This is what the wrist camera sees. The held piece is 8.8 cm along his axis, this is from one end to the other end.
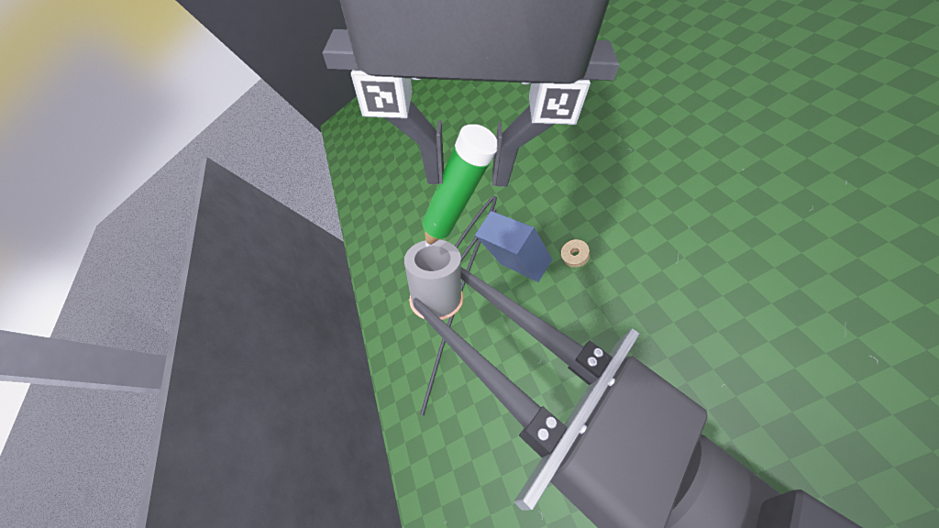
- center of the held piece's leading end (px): (427, 245)
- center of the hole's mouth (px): (432, 258)
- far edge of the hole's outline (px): (431, 245)
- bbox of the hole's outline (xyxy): [414, 245, 450, 271]
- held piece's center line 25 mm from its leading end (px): (438, 222)
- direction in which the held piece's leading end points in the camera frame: [-0.36, 0.49, 0.79]
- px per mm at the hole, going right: 1.5
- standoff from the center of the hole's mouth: 12 mm
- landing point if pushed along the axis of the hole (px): (428, 258)
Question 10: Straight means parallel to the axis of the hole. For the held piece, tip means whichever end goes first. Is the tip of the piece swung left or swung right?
It's swung left.
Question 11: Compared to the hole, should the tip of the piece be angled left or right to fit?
Right.
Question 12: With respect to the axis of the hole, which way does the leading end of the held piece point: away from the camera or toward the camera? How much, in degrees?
away, 16°
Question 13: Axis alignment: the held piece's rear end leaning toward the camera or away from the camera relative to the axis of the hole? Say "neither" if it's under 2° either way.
toward
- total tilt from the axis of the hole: 24°
